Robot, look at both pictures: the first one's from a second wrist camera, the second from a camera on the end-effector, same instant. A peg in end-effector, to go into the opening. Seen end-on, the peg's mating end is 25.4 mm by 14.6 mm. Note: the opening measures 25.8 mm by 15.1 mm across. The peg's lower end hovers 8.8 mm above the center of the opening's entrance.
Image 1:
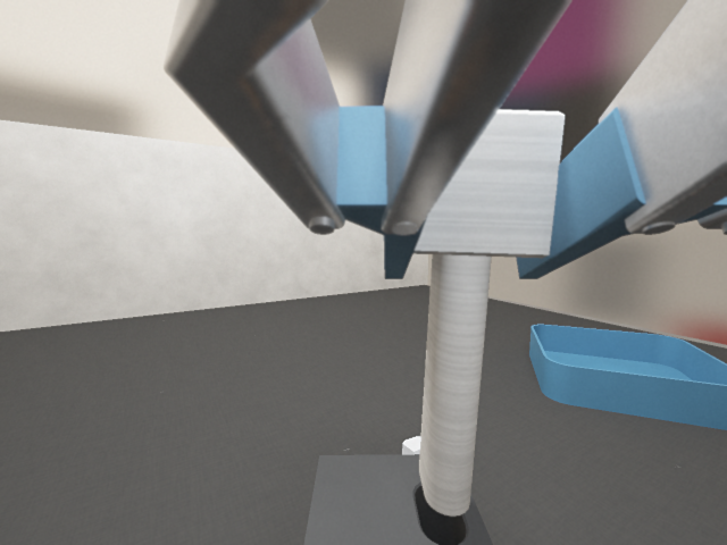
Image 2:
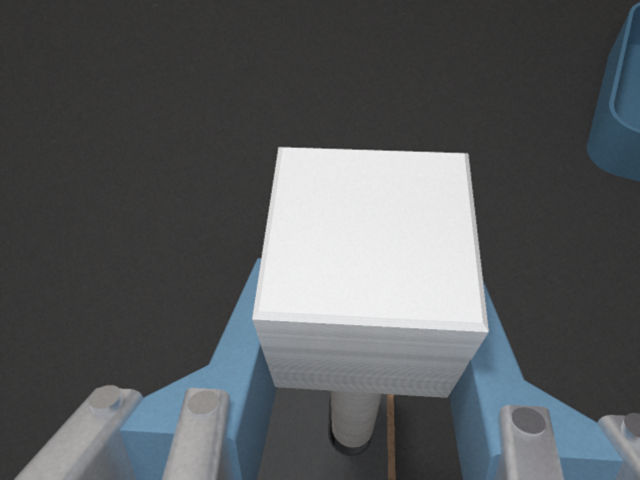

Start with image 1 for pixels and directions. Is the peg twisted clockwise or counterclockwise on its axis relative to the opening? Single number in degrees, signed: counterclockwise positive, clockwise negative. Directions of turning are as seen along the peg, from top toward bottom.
-1
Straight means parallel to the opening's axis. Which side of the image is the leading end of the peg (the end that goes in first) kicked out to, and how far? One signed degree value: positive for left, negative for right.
2°
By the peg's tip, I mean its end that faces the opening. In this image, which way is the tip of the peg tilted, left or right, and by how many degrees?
Left, 2 degrees
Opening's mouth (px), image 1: (439, 509)
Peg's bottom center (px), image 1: (442, 486)
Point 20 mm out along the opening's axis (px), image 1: (440, 457)
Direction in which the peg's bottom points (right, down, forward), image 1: [-0.03, 0.99, 0.14]
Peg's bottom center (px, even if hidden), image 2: (353, 410)
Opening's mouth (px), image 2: (350, 417)
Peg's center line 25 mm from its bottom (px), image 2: (355, 390)
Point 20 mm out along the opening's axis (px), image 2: (349, 401)
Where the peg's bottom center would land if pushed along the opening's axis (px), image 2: (353, 417)
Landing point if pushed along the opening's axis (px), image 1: (441, 509)
